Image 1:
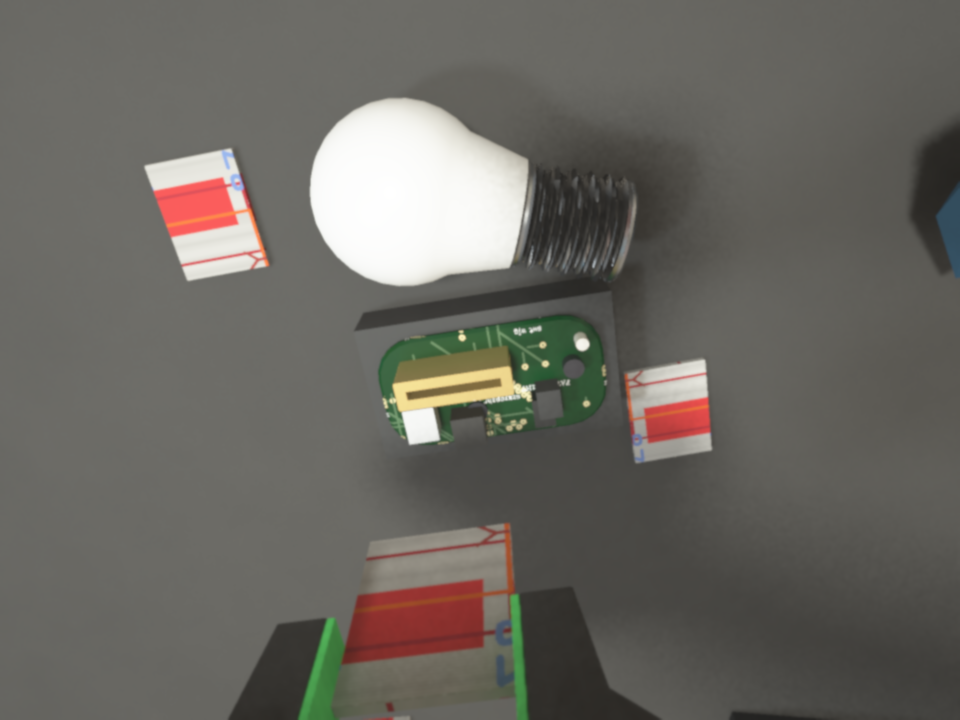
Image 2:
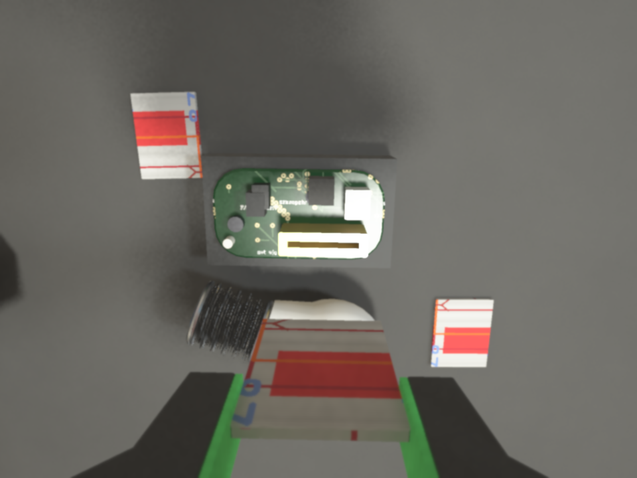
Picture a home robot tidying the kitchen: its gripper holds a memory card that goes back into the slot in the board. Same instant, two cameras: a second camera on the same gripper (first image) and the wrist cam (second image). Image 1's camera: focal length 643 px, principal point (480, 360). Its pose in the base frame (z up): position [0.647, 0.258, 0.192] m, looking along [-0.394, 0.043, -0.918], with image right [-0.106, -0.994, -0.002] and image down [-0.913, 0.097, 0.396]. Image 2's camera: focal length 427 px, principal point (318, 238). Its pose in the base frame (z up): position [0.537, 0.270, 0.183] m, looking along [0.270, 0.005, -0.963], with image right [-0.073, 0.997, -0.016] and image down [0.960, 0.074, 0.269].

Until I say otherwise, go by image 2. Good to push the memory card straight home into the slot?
Yes. It's lined up and straight, so push it straight in.
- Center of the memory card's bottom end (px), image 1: (440, 536)
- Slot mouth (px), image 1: (453, 389)
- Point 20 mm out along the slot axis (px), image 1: (450, 428)
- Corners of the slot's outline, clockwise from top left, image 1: (405, 392), (500, 377), (502, 386), (407, 400)
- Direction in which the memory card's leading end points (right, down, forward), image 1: [0.00, -0.40, 0.92]
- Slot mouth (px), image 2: (323, 245)
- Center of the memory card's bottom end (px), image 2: (321, 323)
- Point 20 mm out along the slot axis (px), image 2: (322, 264)
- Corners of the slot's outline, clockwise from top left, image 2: (286, 240), (359, 242), (359, 249), (286, 247)
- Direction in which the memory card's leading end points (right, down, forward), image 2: [0.02, -0.27, 0.96]
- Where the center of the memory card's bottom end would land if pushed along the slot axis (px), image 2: (323, 244)
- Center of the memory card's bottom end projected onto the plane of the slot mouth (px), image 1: (453, 389)
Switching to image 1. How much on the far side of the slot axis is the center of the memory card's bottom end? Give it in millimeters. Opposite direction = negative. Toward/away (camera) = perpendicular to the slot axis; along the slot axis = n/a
0.0
